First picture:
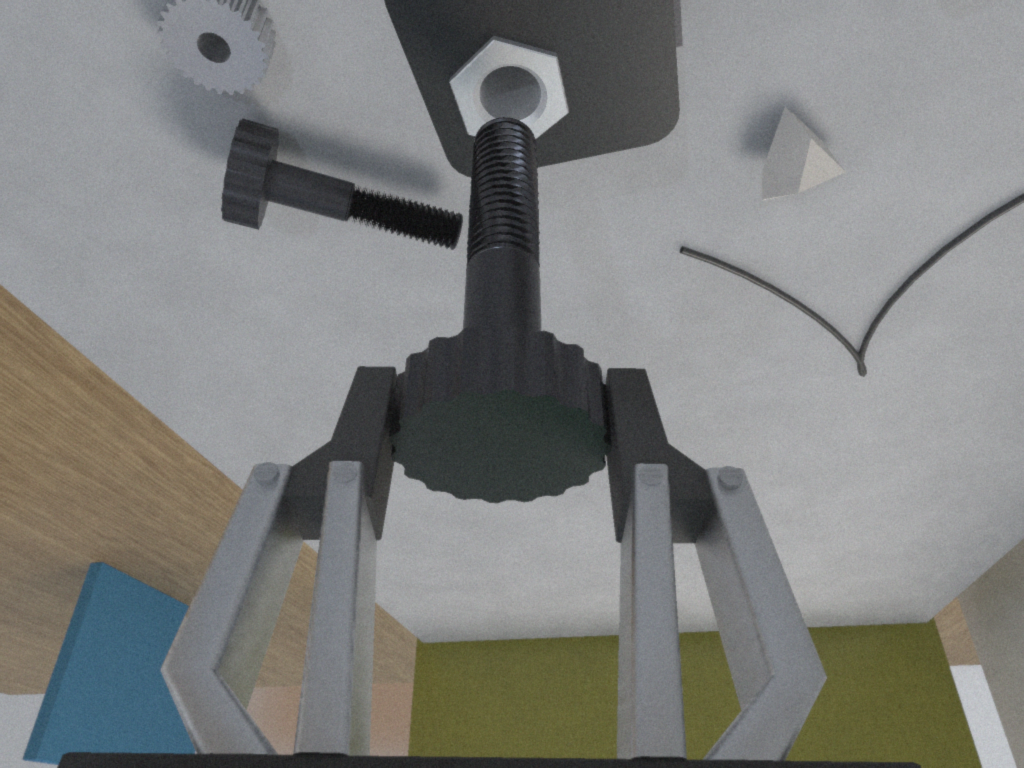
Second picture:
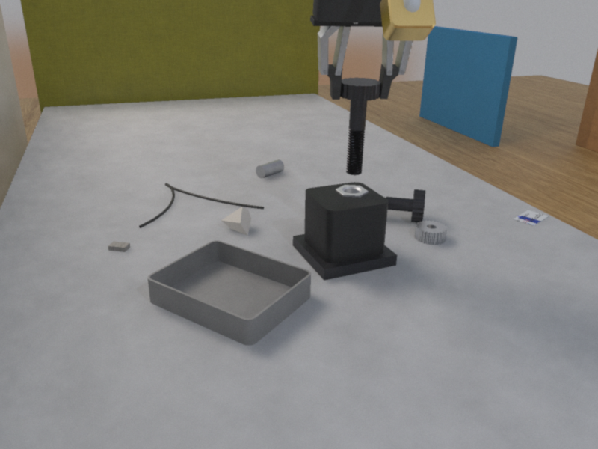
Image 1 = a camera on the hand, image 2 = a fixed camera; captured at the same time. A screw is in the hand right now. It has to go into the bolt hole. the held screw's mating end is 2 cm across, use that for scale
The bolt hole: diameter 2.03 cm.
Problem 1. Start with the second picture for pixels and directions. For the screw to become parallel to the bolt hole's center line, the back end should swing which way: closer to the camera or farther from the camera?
Farther

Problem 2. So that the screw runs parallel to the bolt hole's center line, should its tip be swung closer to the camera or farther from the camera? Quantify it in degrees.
Closer, 2°

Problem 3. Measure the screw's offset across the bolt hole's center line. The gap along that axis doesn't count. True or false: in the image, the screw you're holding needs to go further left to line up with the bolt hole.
True

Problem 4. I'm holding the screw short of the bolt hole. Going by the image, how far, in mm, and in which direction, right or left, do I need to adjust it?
1.3 mm, left

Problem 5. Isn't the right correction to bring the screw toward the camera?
Yes

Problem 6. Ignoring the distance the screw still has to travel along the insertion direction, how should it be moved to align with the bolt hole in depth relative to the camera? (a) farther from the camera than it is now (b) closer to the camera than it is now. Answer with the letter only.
b
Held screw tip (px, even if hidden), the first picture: (505, 144)
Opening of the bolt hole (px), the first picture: (510, 98)
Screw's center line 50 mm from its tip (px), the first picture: (503, 257)
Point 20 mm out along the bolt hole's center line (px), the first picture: (509, 137)
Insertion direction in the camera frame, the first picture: [0.01, -0.83, 0.55]
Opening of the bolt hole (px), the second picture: (351, 189)
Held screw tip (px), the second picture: (353, 172)
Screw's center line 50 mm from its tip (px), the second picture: (356, 133)
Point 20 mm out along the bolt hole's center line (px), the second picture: (352, 174)
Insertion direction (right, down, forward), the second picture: [-0.02, 0.92, 0.40]
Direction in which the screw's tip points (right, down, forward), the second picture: [-0.02, 0.90, 0.44]
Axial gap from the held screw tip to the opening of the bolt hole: 22.4 mm
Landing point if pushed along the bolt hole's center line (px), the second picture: (352, 189)
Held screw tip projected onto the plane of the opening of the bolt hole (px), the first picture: (505, 100)
